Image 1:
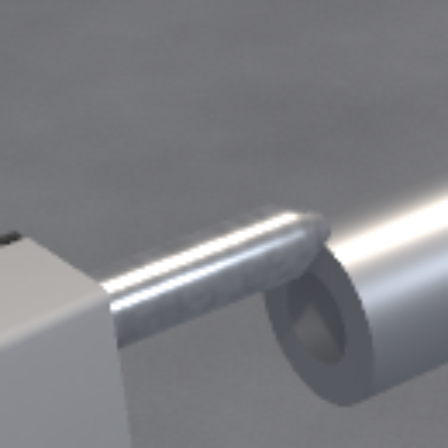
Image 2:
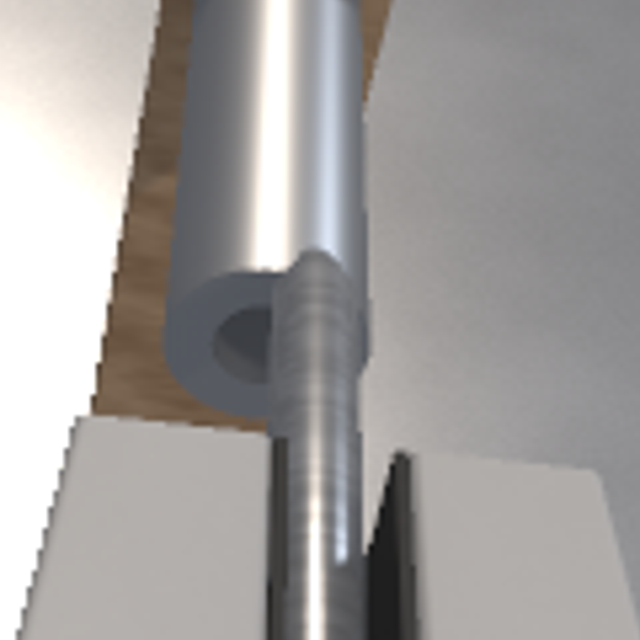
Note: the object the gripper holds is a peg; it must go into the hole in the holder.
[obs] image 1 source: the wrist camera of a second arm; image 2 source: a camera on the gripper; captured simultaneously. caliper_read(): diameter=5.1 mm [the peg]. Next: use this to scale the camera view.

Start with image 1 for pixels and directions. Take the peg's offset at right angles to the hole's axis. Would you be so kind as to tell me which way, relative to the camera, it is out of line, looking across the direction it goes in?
Toward the camera
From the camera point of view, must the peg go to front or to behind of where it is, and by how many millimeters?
To behind, 5.6 mm
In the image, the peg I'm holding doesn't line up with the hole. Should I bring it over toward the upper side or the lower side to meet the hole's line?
lower
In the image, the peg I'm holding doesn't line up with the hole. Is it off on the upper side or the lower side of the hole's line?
upper
